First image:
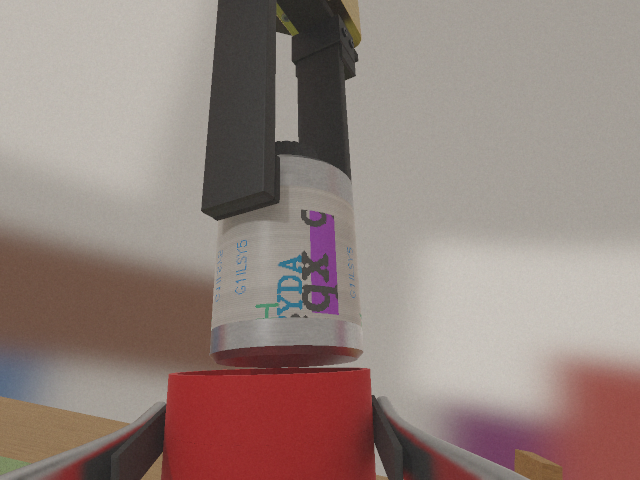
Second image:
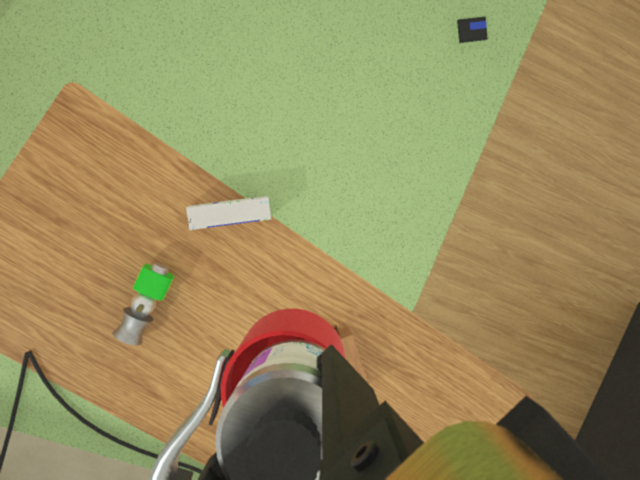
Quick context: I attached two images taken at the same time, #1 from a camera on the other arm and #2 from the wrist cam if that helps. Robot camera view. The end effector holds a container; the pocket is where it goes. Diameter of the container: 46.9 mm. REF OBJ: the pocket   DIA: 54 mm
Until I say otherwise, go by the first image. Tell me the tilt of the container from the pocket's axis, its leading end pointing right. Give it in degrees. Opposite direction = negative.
0

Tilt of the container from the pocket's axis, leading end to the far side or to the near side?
Near side

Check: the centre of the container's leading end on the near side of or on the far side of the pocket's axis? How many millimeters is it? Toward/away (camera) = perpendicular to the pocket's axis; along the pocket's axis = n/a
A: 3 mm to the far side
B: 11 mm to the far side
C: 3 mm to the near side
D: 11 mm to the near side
A

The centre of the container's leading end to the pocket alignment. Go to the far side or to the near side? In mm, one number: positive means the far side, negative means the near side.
-3

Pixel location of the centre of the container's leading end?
(287, 361)

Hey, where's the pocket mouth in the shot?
(271, 370)

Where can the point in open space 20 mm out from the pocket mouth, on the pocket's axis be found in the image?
(272, 303)

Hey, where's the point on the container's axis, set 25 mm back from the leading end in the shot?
(287, 283)

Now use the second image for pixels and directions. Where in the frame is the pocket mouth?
(284, 393)

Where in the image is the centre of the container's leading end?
(295, 390)

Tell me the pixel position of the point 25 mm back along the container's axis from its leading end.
(292, 408)

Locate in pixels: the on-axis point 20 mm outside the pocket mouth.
(279, 411)

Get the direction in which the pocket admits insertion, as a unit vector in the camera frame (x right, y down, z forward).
[0.03, -0.07, 1.00]

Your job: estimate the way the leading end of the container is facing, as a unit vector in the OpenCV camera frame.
[0.01, 0.03, 1.00]

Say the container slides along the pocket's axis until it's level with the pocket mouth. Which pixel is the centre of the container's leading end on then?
(295, 388)

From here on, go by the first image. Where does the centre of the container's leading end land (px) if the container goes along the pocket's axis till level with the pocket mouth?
(287, 369)
